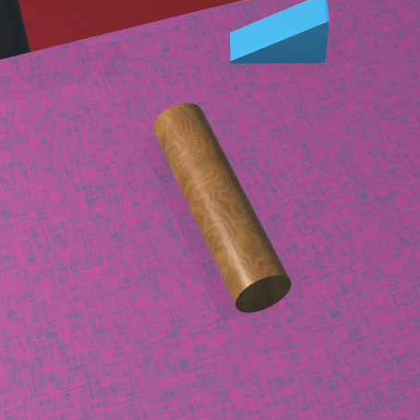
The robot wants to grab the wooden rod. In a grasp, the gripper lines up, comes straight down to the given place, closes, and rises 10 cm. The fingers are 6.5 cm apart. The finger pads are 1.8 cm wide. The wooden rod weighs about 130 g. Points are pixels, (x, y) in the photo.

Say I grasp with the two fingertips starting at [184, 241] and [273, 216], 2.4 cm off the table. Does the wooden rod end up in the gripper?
Yes.
